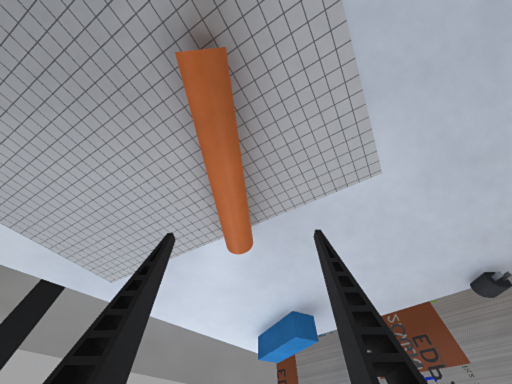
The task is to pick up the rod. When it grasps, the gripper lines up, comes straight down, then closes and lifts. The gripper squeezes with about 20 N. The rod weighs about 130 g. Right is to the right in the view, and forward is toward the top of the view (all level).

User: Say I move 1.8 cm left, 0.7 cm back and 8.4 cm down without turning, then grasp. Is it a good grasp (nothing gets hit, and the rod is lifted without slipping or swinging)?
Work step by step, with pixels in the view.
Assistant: Open fingertips: [186, 171] and [272, 169]
Their height above the table: 0.8 cm
Way in: clear.
The fingers overlap it by 2.4 cm from their tips.
Width at the pads: 3.1 cm
Once gripped, the pads press on it head-on.
Weight: about 130 g
Center of mass: [226, 175], 0.1 cm horizontally from the middle of where it's gripped
The pads can hold that.
Answer: Yes.
